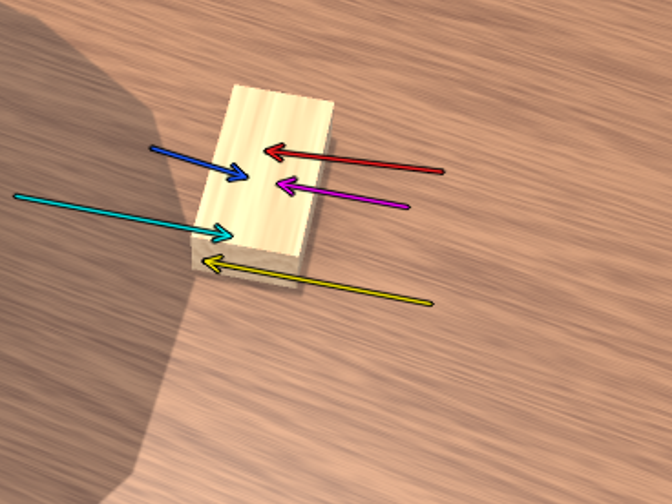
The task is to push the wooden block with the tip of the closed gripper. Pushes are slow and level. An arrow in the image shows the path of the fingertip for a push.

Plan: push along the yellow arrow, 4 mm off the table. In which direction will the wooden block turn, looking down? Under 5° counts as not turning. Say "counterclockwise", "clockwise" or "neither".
clockwise

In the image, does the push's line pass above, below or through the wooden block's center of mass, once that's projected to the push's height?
Below it

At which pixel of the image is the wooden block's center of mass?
(264, 183)

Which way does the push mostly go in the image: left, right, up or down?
left
